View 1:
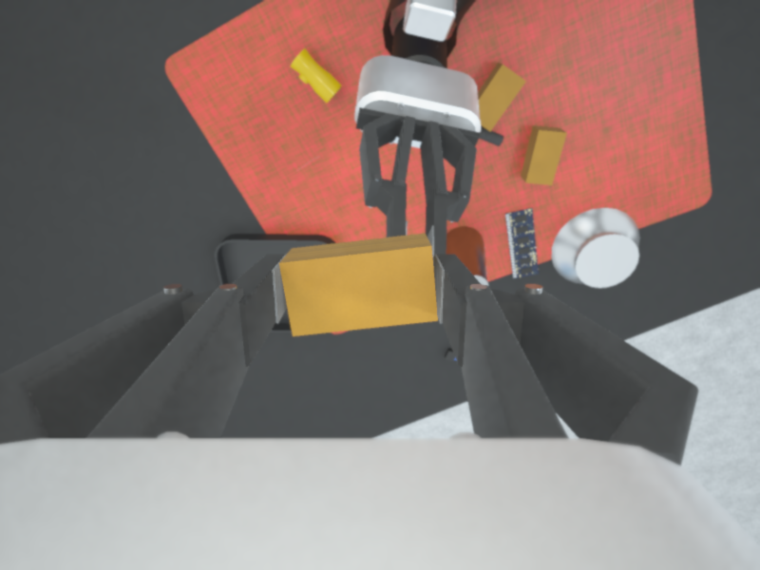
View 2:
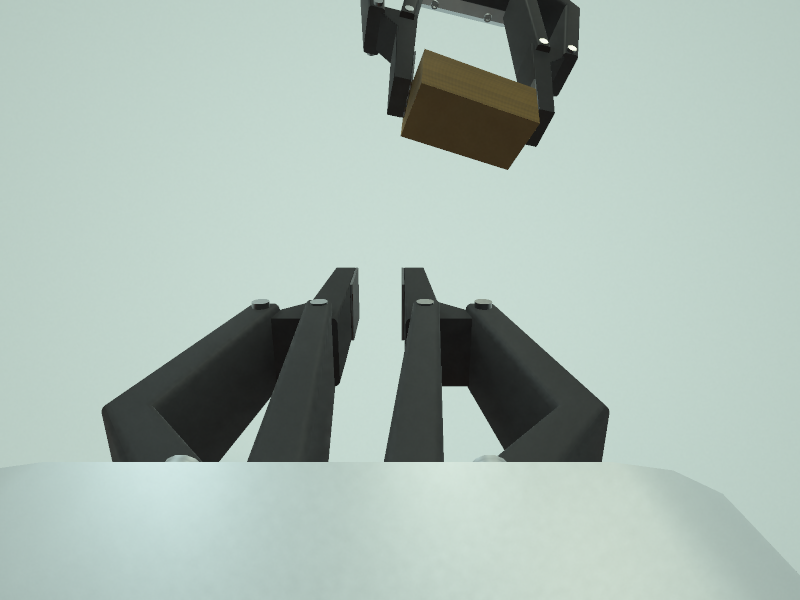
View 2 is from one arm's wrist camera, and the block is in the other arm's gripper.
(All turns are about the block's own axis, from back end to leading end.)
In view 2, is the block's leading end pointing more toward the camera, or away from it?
Toward

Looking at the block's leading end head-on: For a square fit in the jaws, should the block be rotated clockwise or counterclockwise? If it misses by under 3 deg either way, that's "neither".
Counterclockwise

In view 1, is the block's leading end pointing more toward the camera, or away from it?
Away

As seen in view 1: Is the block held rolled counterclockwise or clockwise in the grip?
Counterclockwise

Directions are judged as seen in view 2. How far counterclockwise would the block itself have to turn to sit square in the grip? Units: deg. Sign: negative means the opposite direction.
+7
